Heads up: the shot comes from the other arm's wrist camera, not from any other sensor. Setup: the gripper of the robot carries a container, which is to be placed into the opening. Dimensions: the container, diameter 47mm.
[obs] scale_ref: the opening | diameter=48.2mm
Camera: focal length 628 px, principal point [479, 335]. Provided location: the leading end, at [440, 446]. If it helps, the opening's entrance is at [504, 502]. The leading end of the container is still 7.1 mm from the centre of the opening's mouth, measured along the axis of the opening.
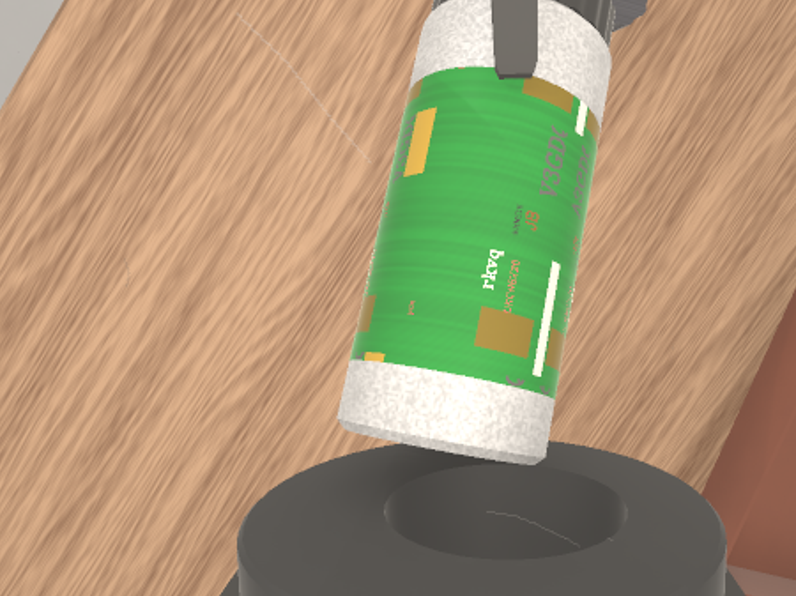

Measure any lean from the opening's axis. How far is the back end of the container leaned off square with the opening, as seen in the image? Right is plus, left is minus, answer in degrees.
11.2°

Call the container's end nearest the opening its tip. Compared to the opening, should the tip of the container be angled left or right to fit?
Right.

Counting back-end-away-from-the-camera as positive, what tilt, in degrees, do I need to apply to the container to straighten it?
-15.4 degrees

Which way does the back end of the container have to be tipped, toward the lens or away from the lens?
Toward the lens

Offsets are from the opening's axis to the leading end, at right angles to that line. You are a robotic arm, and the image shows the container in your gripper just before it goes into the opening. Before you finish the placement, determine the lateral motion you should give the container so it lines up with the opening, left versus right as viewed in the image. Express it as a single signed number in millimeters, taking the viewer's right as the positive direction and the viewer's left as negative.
+14 mm

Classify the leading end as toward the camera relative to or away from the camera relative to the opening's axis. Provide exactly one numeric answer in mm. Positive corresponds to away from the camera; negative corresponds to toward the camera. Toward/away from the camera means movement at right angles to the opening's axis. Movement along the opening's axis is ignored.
+16

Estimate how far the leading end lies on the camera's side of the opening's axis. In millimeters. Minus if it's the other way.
-16
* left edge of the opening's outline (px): [385, 504]
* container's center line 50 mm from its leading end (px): [480, 234]
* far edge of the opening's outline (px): [499, 464]
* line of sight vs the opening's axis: 68.0 deg
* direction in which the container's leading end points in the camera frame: [-0.18, 0.97, -0.15]
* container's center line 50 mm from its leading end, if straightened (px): [436, 220]
